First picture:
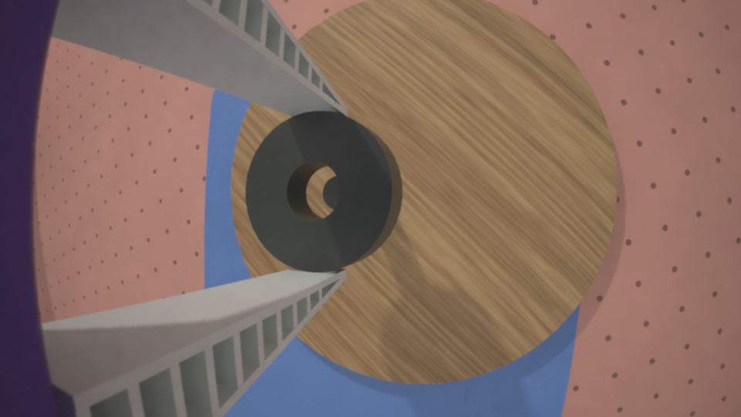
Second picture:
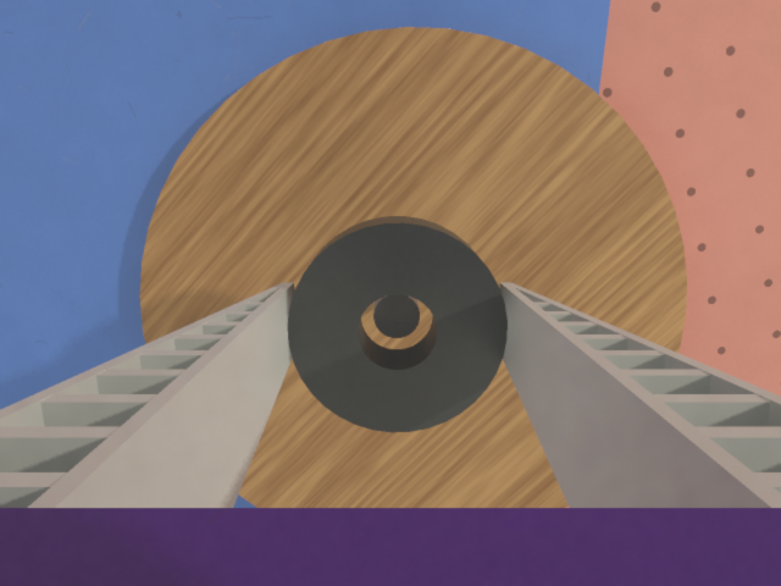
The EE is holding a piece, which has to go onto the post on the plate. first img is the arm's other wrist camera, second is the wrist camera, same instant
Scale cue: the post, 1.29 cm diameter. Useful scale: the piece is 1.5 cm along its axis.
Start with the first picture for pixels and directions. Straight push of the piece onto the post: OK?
Yes. It's lined up and straight, so slide it straight on.
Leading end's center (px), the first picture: (330, 192)
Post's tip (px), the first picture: (338, 193)
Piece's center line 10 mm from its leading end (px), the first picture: (318, 191)
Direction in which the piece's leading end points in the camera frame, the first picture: [0.30, 0.00, 0.95]
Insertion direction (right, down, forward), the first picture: [0.30, 0.00, 0.95]
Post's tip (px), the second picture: (396, 316)
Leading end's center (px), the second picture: (396, 315)
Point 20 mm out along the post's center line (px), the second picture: (397, 340)
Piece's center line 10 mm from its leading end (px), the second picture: (397, 327)
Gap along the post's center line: 4.4 mm
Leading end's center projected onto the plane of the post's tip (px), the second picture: (396, 311)
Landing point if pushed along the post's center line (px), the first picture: (334, 193)

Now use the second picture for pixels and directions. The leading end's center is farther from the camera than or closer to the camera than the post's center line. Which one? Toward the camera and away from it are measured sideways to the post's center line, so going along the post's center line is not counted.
Closer

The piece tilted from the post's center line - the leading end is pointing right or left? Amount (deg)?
0°

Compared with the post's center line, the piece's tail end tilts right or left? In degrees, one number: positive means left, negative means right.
0
